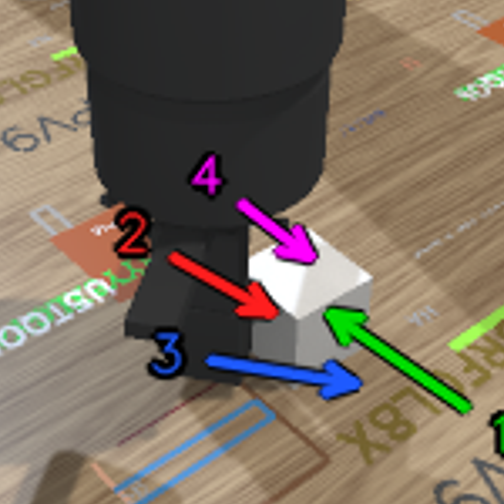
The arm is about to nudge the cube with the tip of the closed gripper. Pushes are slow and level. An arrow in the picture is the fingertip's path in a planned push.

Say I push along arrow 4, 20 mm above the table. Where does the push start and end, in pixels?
From (242, 204) to (309, 257)

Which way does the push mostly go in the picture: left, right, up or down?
right

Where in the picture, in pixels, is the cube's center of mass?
(300, 307)

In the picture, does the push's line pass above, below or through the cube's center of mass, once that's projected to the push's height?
Above it

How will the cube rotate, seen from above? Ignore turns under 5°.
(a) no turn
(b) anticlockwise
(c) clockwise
c
